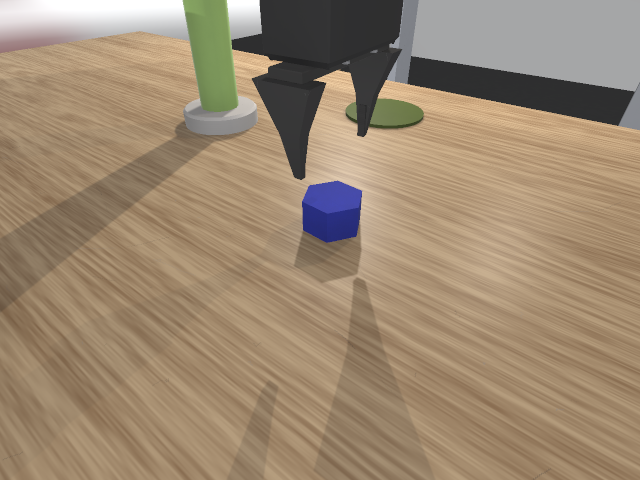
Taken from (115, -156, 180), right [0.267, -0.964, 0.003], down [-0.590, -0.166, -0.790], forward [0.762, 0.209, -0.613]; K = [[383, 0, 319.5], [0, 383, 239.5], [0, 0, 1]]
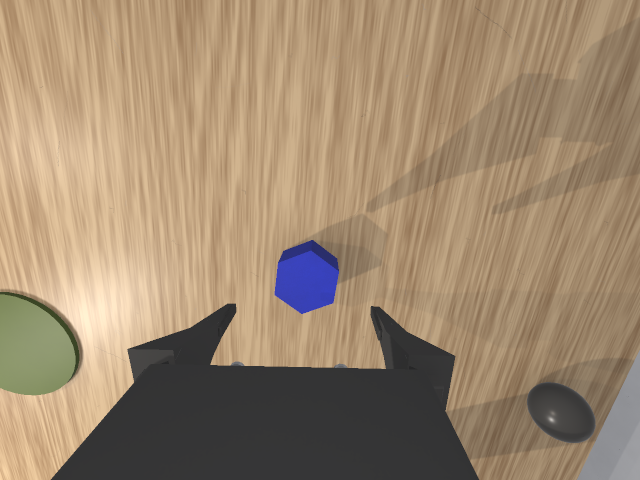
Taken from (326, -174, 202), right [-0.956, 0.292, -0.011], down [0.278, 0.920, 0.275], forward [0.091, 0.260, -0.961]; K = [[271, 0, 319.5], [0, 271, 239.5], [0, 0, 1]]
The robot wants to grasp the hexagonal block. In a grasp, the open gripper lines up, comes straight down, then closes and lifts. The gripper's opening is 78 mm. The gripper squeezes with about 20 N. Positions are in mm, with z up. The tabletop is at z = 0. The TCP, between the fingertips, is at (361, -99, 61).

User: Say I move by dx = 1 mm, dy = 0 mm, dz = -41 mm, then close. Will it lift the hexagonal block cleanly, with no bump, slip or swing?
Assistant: Yes

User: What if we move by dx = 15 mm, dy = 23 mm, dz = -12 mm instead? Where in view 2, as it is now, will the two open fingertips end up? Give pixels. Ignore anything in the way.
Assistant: (233, 334) and (352, 336)

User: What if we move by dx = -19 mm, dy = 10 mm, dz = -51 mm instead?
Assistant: (284, 278) and (386, 280)

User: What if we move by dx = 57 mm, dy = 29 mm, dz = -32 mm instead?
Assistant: (193, 338) and (297, 340)

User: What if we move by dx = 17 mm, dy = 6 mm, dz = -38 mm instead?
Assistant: (233, 293) and (340, 295)

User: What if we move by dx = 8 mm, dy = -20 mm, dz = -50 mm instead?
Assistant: (237, 252) and (342, 254)

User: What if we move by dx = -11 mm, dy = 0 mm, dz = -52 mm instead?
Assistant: (270, 268) and (373, 270)

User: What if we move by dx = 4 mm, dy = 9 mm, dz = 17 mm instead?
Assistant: (226, 339) and (372, 342)

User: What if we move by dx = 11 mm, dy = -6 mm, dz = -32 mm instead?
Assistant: (231, 280) and (344, 282)
